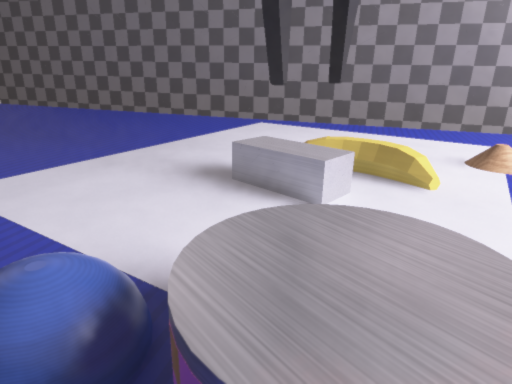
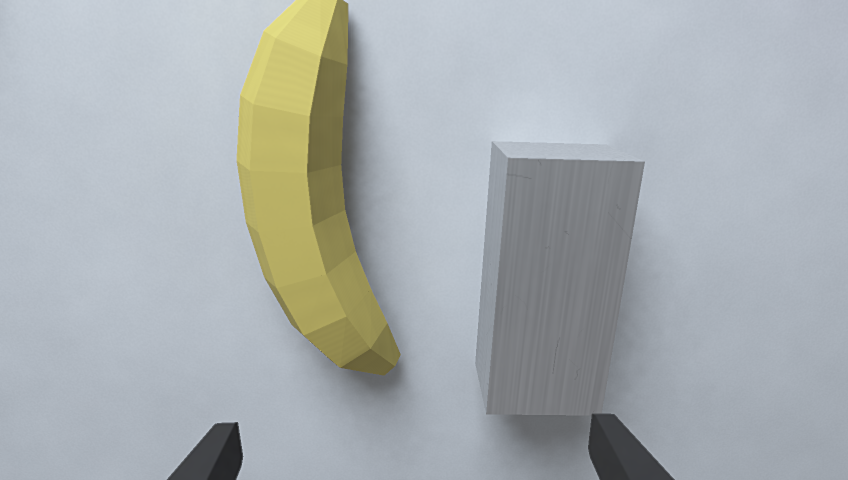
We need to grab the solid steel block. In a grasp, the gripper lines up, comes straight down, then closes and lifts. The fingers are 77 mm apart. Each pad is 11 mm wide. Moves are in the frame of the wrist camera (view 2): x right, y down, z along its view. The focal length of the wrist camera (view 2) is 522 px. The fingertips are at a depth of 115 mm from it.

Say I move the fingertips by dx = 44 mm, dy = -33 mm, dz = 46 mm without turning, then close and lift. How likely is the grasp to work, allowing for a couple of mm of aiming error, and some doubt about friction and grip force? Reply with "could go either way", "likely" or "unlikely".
likely
